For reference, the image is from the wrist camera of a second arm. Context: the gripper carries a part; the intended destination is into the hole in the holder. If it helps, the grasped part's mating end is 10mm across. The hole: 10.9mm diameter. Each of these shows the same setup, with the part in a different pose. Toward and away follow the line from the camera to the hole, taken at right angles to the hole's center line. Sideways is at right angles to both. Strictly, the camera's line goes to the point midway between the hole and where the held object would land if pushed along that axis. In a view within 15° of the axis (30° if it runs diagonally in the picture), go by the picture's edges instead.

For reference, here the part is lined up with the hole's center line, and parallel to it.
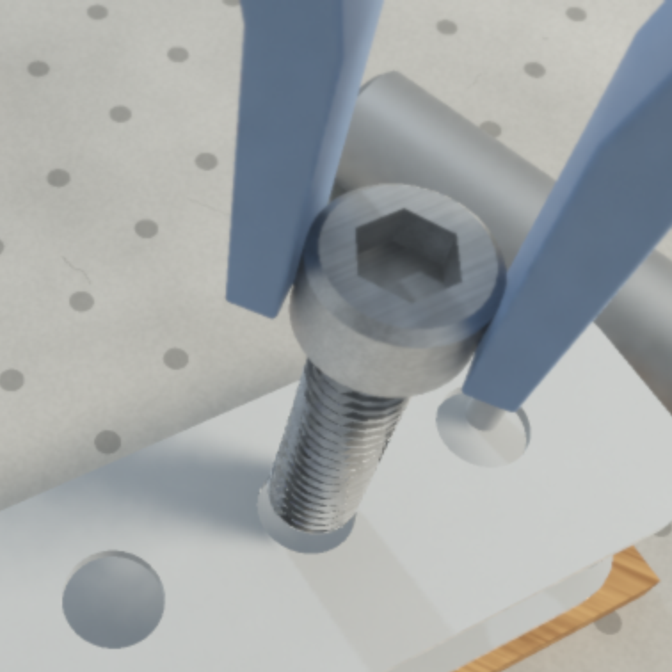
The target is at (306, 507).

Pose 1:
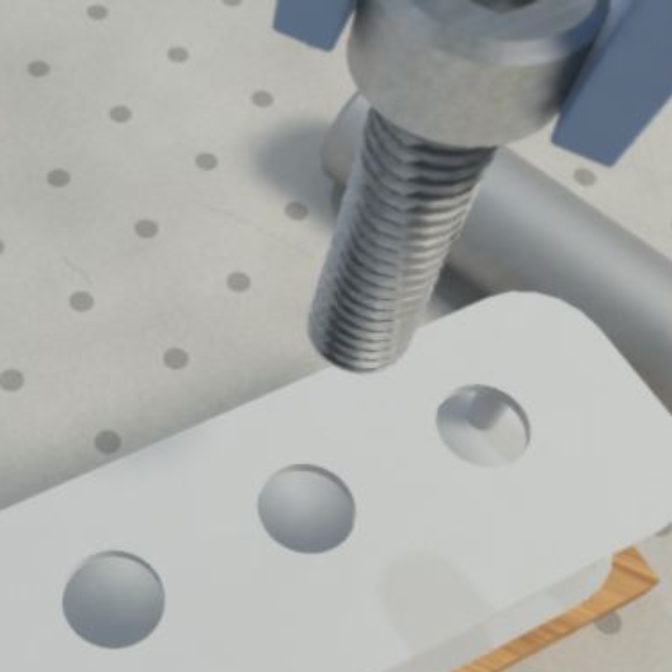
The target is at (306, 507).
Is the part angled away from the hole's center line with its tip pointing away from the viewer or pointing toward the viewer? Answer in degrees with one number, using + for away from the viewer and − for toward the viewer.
0

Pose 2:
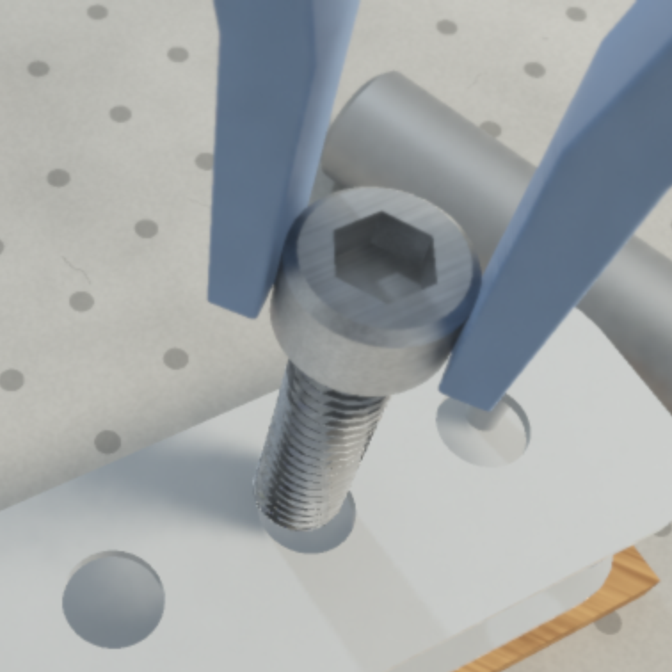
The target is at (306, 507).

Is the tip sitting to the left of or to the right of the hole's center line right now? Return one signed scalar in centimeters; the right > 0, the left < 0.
-0.16

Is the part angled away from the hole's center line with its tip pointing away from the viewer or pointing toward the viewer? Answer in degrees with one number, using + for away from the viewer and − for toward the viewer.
0

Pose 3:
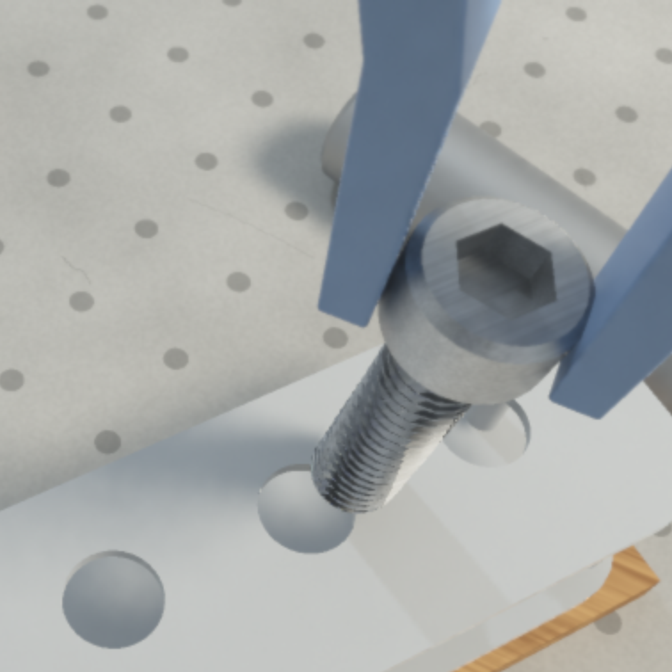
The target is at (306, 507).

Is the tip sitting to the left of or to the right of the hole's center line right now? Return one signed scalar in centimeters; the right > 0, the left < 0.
0.31

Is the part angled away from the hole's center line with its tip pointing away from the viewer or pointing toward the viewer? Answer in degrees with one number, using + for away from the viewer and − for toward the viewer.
2

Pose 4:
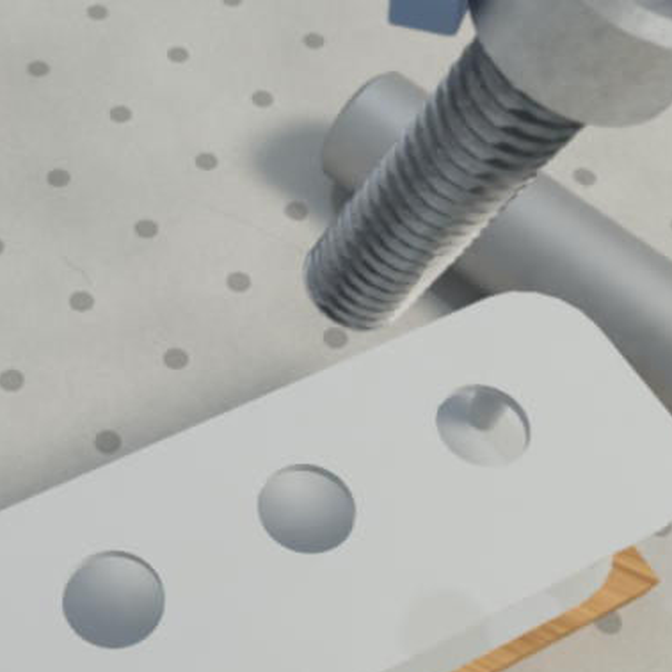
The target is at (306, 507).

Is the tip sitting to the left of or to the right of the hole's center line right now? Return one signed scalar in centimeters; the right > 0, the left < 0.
-0.34

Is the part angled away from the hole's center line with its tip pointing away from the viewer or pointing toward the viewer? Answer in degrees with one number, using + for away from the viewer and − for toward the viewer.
0

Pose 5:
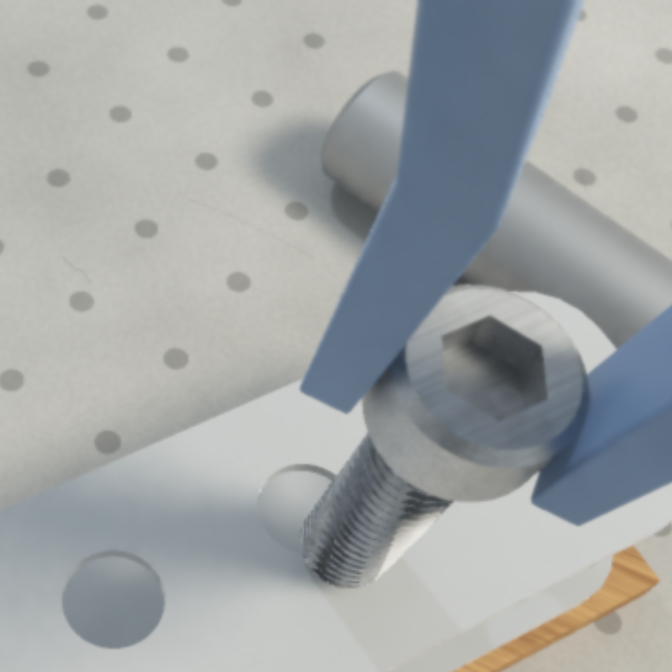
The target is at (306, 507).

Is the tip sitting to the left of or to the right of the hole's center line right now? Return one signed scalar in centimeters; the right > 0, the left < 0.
0.52

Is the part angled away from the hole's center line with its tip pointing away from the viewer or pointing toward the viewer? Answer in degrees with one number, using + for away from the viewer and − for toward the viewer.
2

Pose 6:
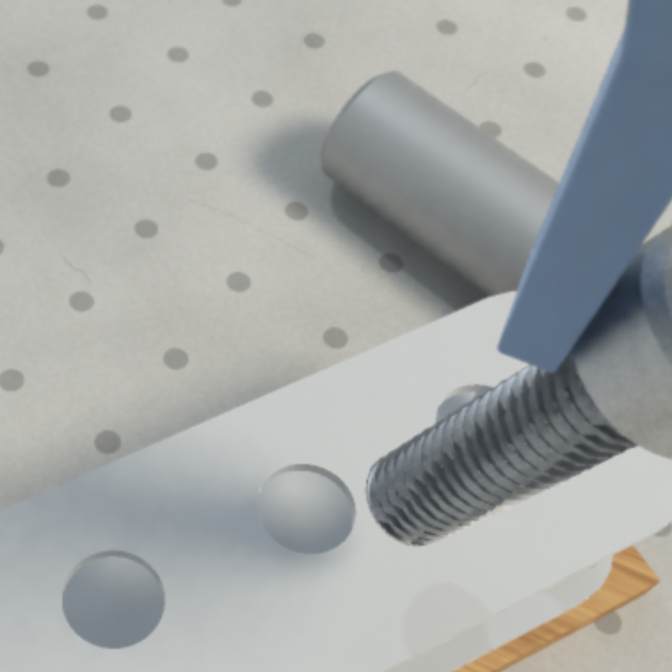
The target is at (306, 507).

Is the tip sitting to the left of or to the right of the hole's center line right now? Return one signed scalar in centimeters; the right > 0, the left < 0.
0.89

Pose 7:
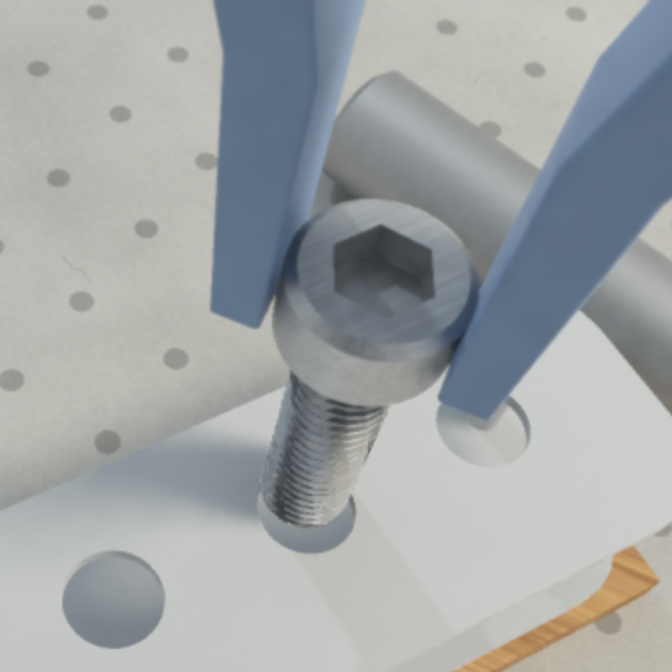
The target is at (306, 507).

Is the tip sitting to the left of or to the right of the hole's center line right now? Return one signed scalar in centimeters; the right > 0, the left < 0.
-0.11

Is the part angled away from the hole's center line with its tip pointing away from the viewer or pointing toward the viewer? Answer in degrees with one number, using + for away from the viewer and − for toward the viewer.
2
